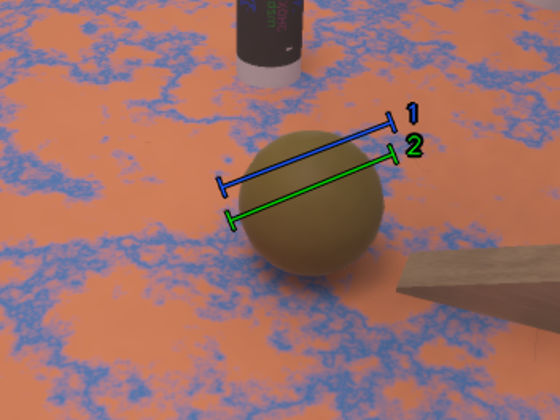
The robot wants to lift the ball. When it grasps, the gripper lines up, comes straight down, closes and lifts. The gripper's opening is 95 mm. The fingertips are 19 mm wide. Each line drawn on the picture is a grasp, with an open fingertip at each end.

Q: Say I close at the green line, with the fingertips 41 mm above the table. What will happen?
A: It's held firmly, and lifts cleanly.
